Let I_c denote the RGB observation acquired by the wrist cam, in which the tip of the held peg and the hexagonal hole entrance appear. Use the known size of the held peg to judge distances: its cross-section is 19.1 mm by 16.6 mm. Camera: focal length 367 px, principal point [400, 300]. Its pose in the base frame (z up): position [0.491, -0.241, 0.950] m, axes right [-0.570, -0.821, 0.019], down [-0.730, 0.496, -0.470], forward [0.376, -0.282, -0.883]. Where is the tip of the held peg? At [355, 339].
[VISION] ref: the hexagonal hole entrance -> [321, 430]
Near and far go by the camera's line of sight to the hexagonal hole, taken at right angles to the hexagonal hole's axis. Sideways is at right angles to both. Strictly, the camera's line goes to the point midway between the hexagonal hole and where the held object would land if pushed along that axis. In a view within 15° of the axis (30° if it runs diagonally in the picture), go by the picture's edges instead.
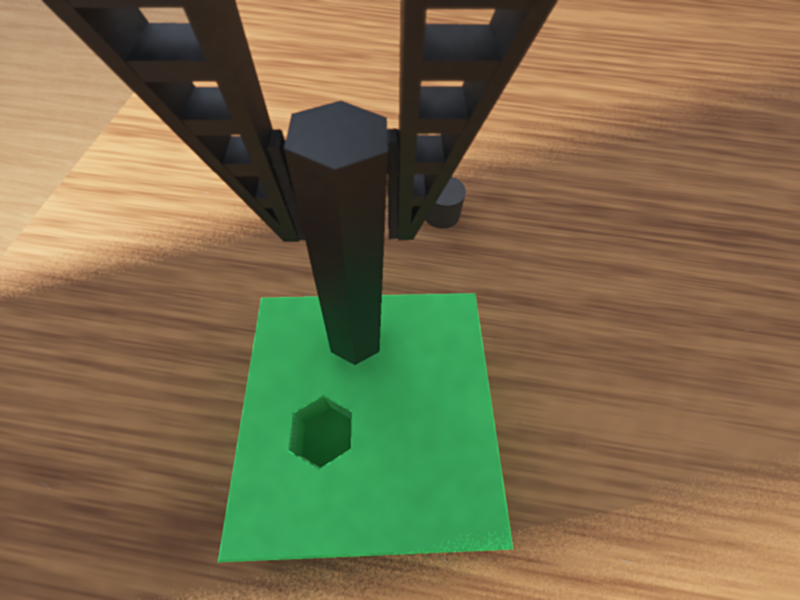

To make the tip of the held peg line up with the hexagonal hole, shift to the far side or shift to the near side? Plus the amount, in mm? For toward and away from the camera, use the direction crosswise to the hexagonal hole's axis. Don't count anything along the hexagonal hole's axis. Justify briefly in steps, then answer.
Tip at [355, 339], hexagonal hole at [321, 430]
Gap along the axis ≈ 3.8 mm
Pushed straight in, it lands at [356, 343]
Its miss has a component of 61.3 px to the far side
Scale that way ≈ 2.86 px/mm
Offset = 61.3 / 2.86 = 21.4 mm
=> 21.4 mm to the near side

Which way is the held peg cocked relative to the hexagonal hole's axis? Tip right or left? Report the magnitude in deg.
4 degrees left

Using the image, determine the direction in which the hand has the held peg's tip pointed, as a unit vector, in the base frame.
[-0.04, 0.08, -1.00]

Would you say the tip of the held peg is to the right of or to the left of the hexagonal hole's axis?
right

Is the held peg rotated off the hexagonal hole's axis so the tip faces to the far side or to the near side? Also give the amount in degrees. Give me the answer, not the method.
3 degrees to the near side

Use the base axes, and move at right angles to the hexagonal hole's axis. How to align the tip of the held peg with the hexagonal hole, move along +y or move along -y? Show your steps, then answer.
Move right ≈ -22.7 mm, along [-0.11, -0.99, 0.00]
Move to the far side ≈ -21.4 mm, along [0.99, -0.11, 0.00]
y: -22.7 × -0.99 + -21.4 × -0.11 = 24.8 mm
=> +y

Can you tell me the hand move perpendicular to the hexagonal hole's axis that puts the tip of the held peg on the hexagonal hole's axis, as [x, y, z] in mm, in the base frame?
[-18.9, 24.9, 0.0]

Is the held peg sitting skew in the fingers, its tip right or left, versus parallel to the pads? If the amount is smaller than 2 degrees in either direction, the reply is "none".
left

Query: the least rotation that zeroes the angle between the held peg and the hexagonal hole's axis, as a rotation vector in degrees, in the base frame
[-5, -2, 0]

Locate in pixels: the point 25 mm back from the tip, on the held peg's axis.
[352, 301]

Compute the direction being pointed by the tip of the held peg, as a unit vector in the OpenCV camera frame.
[-0.06, 0.53, 0.84]

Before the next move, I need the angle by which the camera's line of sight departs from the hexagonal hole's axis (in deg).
13

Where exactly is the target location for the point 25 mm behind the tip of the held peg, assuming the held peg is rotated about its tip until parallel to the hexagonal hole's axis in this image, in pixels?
[348, 306]
